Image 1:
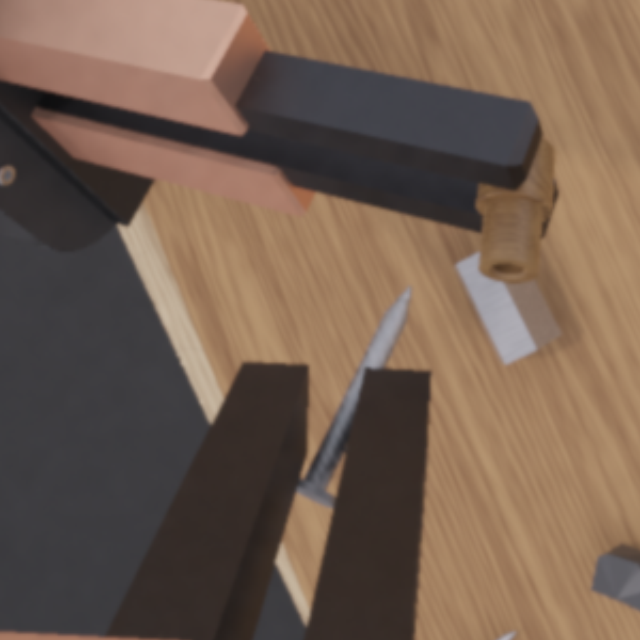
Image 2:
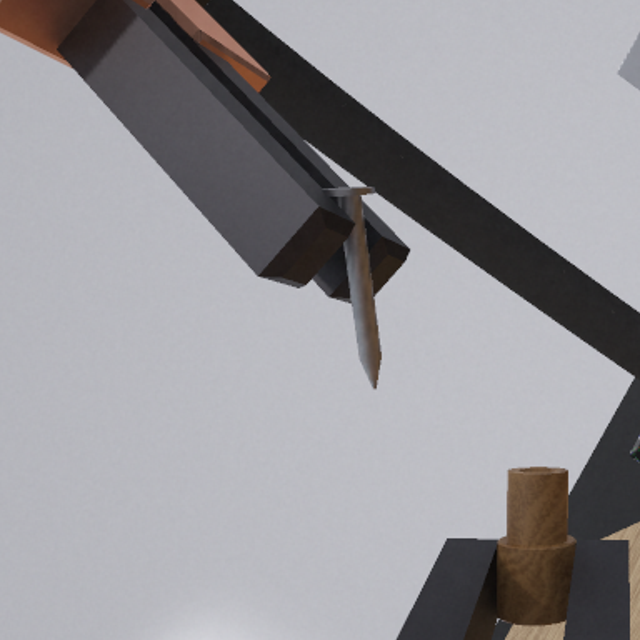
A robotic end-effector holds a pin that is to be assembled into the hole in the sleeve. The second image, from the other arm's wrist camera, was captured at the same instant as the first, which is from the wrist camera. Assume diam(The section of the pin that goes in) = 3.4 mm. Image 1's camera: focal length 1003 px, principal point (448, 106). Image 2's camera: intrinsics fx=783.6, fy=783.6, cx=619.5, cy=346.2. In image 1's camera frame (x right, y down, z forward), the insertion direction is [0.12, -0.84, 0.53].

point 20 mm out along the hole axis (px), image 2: (539, 352)
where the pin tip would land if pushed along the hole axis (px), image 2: (372, 475)
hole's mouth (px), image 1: (508, 271)
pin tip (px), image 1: (410, 286)
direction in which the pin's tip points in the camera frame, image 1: [0.40, -0.78, 0.48]
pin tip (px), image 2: (374, 388)
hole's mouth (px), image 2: (538, 470)

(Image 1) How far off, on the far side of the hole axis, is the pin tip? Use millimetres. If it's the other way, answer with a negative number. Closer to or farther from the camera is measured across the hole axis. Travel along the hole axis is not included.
-22.2
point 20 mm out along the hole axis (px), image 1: (497, 387)

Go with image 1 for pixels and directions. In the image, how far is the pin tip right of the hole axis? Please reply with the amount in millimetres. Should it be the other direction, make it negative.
-14.8

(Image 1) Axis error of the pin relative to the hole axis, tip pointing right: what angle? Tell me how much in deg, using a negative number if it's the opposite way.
17

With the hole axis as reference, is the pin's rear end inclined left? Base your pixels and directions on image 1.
yes

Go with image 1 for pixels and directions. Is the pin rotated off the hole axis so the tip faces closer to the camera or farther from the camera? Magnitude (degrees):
closer, 1°
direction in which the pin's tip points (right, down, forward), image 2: [0.05, 0.97, 0.25]
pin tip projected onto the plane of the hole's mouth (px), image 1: (423, 202)
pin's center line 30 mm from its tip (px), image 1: (314, 485)
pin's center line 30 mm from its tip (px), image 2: (349, 197)

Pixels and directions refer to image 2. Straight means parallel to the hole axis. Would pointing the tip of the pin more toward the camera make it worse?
No

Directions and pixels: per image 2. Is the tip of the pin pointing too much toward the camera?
No

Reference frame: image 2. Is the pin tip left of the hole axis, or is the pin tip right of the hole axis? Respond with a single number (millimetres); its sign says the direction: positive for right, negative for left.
-26.4

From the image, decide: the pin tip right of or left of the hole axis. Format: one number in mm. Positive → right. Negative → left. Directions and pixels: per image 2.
-26.4
